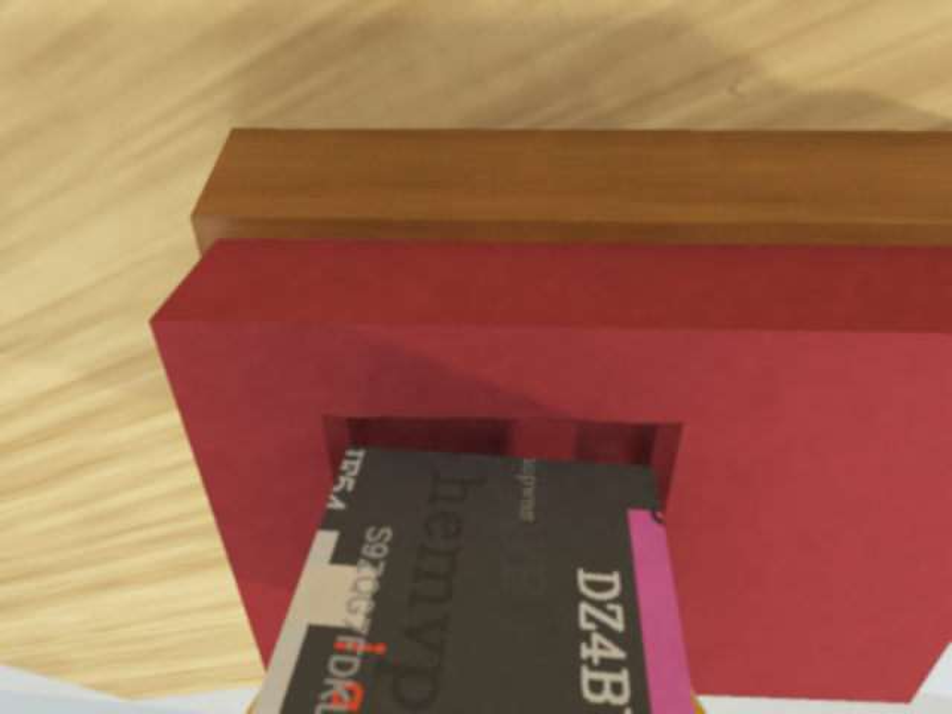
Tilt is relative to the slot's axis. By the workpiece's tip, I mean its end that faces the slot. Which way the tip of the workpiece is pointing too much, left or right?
It points too much to the right.
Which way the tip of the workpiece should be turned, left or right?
It should be turned to the left.
